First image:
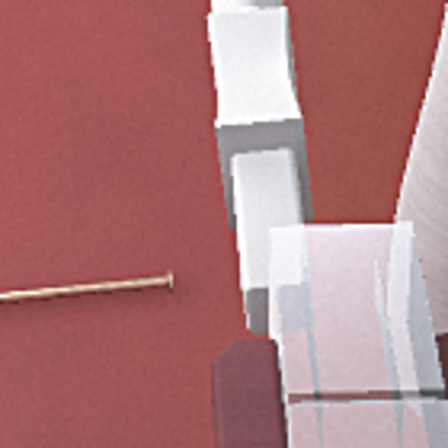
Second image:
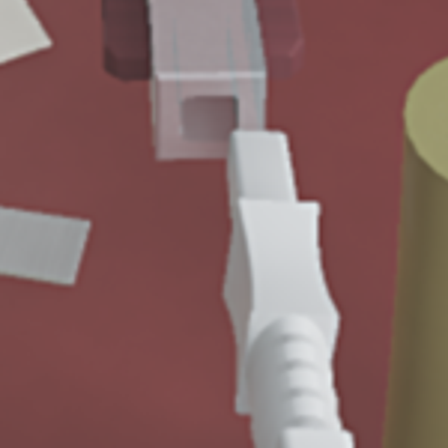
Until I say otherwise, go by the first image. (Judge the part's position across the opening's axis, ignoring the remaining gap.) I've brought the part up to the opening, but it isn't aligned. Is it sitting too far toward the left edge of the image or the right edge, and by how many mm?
The left edge, 4.6 mm
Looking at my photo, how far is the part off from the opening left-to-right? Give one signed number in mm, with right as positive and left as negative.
-4.6 mm
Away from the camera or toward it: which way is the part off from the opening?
away
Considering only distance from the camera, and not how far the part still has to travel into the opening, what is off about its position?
It is too far from the camera
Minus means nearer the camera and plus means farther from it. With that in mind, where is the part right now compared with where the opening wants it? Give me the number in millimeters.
+3.4 mm
